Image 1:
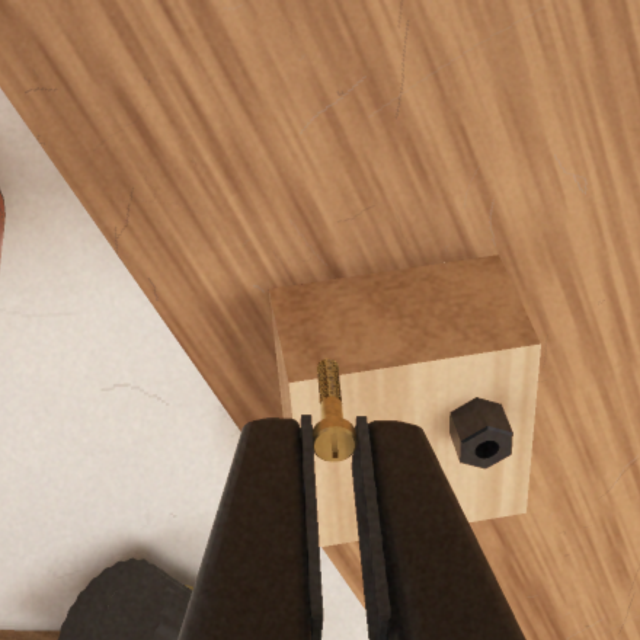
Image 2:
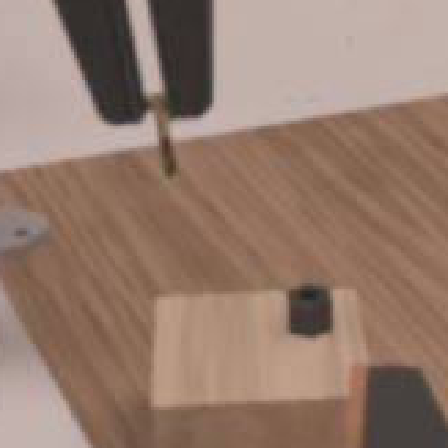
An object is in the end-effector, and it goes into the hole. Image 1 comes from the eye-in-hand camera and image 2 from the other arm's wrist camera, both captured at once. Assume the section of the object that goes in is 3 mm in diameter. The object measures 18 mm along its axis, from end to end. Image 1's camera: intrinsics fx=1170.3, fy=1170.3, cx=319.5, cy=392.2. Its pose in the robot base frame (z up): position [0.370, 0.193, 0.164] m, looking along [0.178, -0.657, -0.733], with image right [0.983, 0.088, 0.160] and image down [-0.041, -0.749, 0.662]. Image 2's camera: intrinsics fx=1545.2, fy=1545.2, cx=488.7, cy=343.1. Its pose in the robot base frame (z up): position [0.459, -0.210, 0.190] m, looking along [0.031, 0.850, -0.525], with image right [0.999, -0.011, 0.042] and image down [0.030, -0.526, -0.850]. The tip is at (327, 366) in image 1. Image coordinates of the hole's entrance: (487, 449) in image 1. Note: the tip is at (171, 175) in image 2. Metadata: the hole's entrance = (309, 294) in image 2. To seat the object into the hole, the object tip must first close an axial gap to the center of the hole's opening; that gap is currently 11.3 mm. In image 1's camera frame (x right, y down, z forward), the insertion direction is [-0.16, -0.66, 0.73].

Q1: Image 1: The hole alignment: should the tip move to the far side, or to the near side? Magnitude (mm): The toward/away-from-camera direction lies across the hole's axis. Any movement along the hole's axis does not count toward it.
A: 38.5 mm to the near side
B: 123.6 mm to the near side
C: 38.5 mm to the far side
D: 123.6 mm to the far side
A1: C
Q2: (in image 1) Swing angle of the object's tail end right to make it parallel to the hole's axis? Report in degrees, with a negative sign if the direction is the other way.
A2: 5
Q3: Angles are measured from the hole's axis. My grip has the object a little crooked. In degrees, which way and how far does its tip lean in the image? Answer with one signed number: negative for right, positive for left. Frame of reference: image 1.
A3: -5°
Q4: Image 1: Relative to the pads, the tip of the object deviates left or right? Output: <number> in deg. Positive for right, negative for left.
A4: 0
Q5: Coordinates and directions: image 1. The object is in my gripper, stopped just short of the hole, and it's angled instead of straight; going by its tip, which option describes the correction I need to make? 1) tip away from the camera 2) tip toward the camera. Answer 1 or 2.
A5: 2
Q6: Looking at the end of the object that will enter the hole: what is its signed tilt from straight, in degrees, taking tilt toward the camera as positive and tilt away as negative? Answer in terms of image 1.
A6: -8°
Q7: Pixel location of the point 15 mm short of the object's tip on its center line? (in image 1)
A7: (333, 433)
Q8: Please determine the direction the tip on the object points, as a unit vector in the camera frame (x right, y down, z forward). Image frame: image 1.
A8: [-0.04, -0.58, 0.81]
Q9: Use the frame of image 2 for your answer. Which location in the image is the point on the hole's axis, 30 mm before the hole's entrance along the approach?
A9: (306, 158)
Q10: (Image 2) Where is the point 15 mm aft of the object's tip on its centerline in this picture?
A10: (159, 108)
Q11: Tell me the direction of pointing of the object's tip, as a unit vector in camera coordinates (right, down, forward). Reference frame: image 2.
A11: [0.09, 0.90, 0.44]
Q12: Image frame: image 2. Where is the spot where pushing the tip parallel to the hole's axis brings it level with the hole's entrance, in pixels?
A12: (175, 223)
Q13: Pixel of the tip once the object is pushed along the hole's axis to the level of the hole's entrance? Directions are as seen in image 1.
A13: (314, 316)
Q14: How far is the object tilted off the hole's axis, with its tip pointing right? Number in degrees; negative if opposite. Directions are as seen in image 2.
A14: 6
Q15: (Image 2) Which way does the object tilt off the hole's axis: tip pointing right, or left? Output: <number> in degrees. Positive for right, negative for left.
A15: 6
